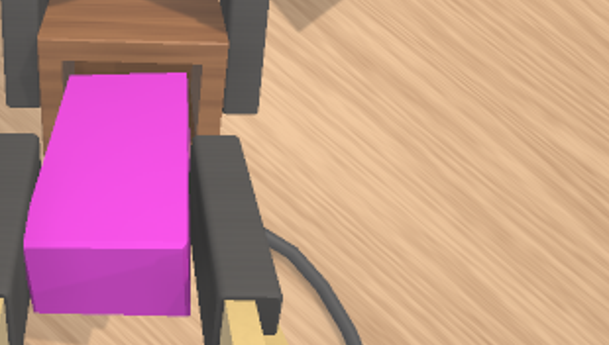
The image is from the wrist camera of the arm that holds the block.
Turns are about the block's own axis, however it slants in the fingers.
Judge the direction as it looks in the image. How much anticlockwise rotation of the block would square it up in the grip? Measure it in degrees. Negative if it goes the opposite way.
-5
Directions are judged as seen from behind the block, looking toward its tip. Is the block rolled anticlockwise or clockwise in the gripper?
Anticlockwise
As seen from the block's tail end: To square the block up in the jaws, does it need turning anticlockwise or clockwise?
Clockwise
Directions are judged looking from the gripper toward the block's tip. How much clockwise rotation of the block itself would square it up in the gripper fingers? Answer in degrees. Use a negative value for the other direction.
5
